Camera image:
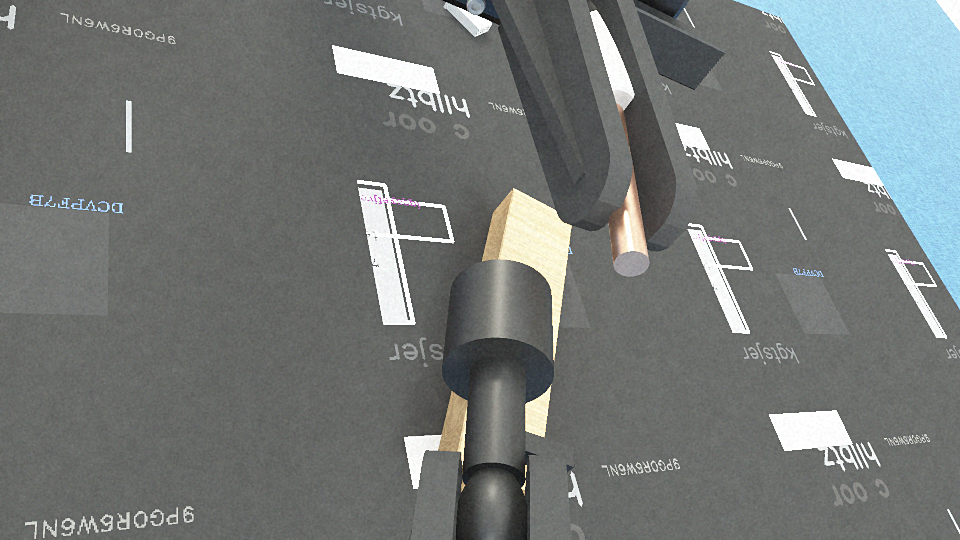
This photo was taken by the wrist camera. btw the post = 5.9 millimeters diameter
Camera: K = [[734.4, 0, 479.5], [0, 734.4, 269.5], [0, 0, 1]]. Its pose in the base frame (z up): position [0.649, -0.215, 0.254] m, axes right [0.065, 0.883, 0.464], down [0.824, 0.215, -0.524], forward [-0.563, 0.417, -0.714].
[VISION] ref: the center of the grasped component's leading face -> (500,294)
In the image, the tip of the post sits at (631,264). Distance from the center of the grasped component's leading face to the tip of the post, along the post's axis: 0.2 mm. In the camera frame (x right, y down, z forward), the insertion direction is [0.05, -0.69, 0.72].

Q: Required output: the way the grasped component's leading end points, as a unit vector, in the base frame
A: [-0.97, 0.19, -0.12]

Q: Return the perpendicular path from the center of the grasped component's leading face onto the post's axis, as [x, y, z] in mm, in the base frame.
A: [0.7, 15.2, 17.4]

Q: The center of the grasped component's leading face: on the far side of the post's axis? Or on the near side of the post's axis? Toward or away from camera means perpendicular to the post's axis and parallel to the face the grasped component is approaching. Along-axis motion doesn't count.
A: Far side

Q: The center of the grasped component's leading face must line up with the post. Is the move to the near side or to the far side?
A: Near side

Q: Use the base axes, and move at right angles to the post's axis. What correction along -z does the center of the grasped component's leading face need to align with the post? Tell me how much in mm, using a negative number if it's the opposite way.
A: -17

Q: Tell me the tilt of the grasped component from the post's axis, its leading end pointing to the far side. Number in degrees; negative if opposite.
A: -0.3

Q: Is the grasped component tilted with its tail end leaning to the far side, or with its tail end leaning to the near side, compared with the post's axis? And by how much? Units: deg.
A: Far side, 0.3 degrees

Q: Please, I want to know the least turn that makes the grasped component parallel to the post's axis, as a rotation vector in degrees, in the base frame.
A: [0, 0, 0]
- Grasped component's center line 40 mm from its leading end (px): (492,507)
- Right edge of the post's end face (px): (649,263)
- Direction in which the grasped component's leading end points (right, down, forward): [0.05, -0.70, 0.72]
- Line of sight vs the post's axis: 44.0 degrees
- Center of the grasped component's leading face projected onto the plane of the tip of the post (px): (500,294)
